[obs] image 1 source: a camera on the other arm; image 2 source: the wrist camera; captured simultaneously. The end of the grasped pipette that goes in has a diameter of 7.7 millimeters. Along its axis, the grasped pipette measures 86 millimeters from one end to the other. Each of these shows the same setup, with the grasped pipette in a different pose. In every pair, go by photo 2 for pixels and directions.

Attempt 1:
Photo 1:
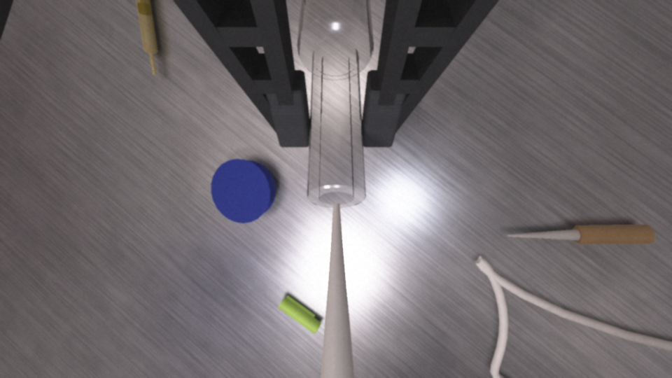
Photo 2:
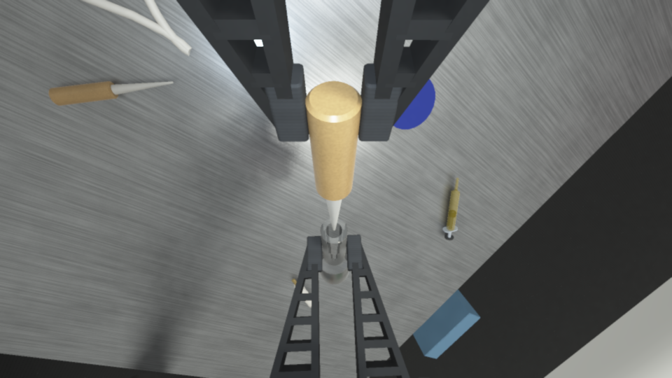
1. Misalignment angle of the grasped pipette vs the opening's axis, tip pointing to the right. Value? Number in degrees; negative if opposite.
0
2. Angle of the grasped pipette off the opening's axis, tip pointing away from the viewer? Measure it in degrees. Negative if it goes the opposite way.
0

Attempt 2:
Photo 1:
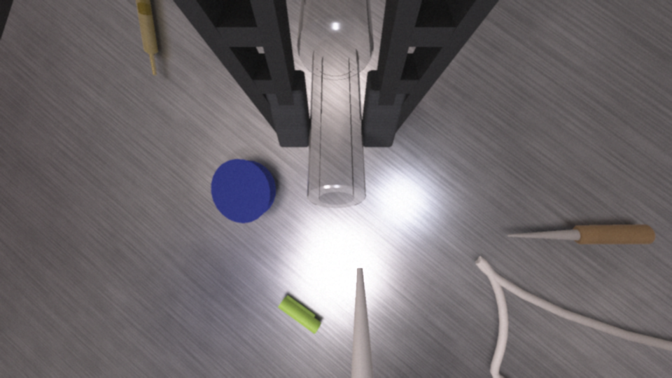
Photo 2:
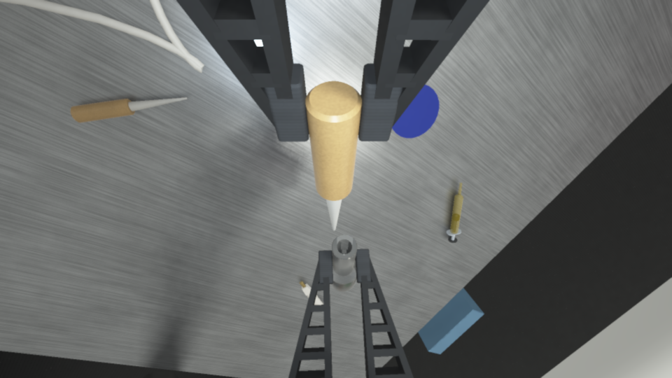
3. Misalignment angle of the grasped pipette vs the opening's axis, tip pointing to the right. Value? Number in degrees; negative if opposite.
-1
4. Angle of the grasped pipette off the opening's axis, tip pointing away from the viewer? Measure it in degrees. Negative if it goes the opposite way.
-1

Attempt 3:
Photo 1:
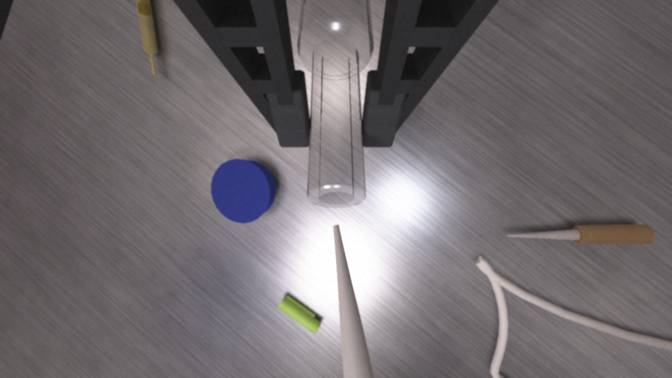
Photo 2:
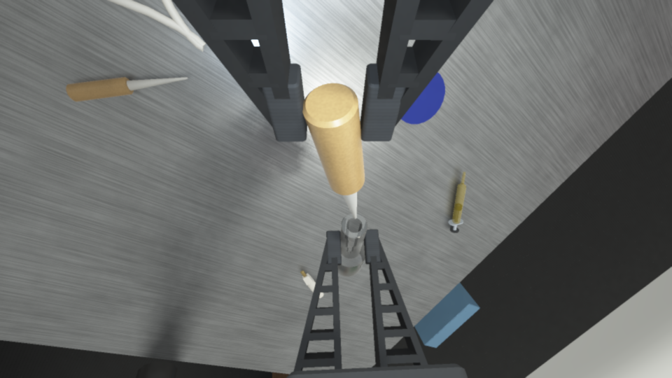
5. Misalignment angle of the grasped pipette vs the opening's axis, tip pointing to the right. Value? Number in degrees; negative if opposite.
+7
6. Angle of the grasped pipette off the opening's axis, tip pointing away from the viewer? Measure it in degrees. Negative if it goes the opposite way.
+5

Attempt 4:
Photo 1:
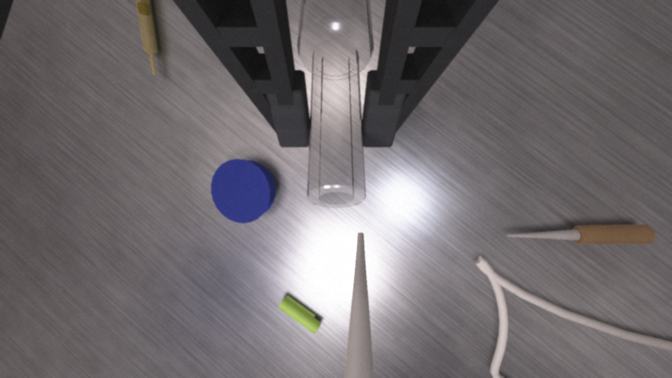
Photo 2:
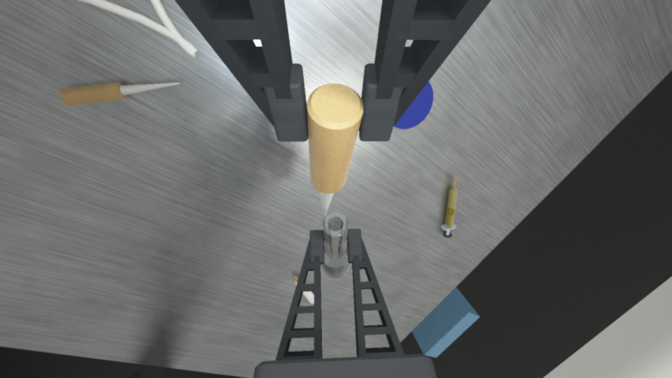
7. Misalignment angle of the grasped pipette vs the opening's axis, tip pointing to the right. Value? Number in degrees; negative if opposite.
-3
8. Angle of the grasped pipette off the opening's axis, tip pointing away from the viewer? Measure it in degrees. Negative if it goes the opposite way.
+6

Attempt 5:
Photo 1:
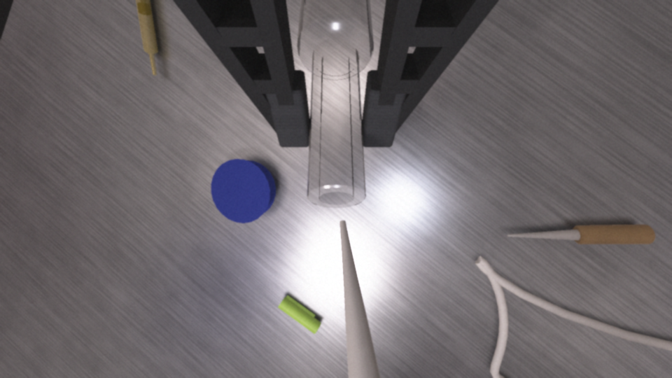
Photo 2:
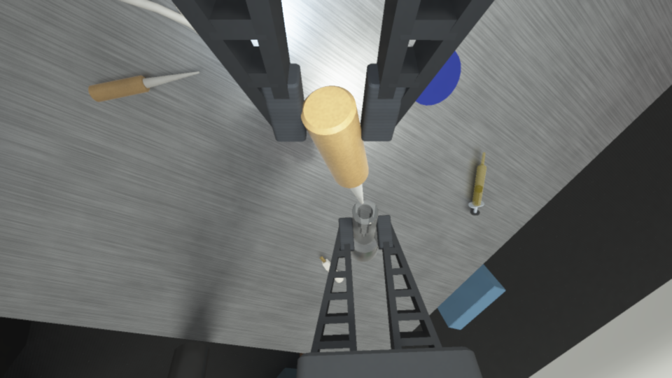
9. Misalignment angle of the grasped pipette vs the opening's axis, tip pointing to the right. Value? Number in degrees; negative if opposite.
+6
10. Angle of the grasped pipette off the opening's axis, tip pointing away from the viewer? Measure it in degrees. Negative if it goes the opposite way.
+7

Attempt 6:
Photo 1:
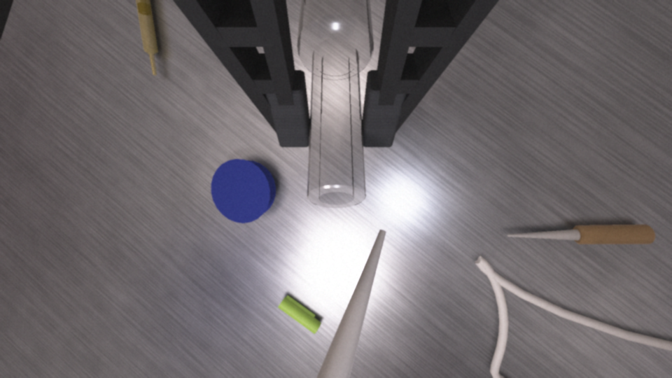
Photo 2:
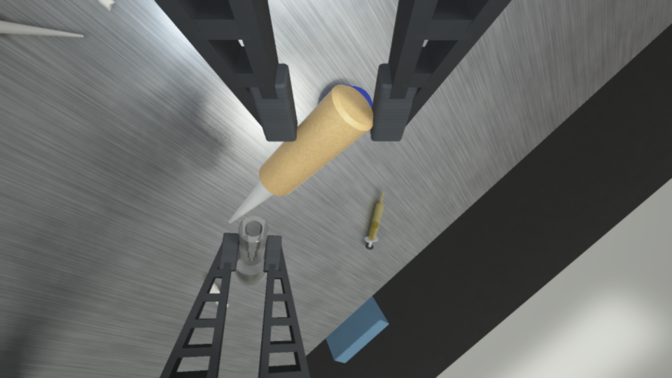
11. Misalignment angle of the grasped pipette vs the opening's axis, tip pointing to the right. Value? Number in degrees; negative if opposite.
-22
